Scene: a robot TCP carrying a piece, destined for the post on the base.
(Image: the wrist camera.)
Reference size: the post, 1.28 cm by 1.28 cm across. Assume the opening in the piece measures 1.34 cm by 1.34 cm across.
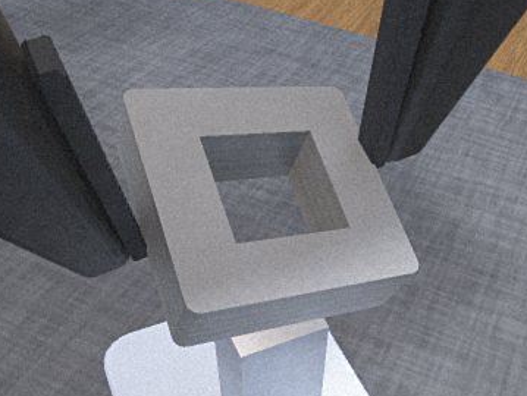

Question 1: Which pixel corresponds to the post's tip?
(267,307)
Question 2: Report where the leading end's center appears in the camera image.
(254,225)
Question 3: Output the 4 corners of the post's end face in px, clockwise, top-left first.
(208,289), (291,264), (329,326), (240,357)
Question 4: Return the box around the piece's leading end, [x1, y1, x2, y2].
[114, 132, 387, 350]
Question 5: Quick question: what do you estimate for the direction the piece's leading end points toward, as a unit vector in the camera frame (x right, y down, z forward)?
[-0.36, 0.44, 0.82]
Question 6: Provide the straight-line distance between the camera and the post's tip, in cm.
8.6 cm
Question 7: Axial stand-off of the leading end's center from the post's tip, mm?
15.4 mm
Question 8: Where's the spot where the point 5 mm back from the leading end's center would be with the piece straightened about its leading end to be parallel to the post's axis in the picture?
(253,193)
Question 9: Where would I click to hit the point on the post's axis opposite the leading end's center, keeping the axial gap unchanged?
(266,225)
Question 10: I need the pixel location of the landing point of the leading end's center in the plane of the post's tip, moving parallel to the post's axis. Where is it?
(257,308)
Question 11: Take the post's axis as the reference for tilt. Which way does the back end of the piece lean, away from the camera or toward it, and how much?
Toward the camera, 14.9 degrees.
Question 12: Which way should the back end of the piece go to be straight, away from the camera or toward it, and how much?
Away from the camera, 14.9 degrees.
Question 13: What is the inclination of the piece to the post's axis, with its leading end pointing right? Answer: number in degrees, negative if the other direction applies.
-15.9
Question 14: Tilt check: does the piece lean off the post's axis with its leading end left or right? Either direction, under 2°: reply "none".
Left
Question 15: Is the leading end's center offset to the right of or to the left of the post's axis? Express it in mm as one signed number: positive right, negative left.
-1.4
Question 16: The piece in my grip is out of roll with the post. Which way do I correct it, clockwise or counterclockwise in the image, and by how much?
Counterclockwise, by 1.7°.
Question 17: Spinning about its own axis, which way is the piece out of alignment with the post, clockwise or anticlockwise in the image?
It's out clockwise.
